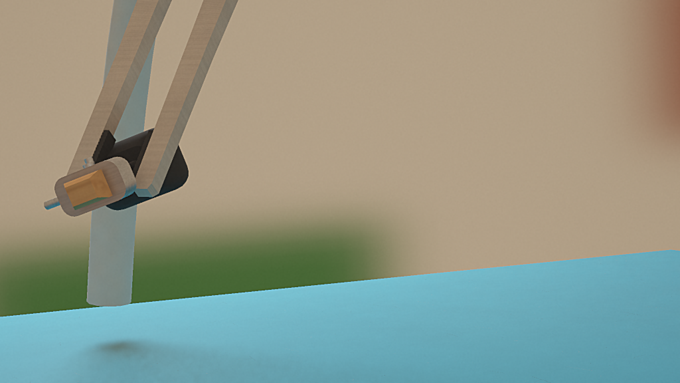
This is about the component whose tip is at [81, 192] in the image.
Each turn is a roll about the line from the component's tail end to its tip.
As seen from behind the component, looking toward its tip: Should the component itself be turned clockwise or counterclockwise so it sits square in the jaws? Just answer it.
counterclockwise
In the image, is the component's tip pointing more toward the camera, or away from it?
toward
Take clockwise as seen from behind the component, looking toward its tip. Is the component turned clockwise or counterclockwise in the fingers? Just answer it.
clockwise
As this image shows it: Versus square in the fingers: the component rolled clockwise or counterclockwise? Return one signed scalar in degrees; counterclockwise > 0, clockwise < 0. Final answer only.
19.9
